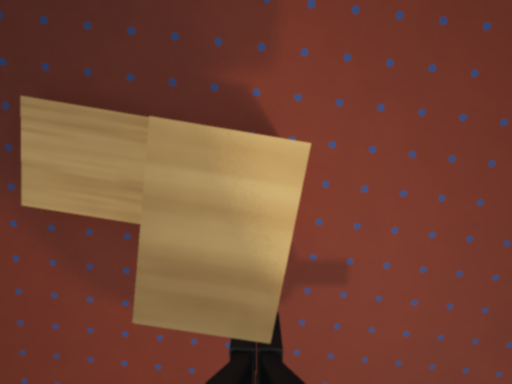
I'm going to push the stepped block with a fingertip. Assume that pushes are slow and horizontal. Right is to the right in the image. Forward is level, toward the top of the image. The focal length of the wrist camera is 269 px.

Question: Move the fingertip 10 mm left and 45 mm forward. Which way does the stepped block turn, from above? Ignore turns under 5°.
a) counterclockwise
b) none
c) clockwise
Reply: a

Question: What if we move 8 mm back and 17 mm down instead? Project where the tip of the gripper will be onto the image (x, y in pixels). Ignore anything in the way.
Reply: (256, 320)

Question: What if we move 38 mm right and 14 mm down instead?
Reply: (340, 309)
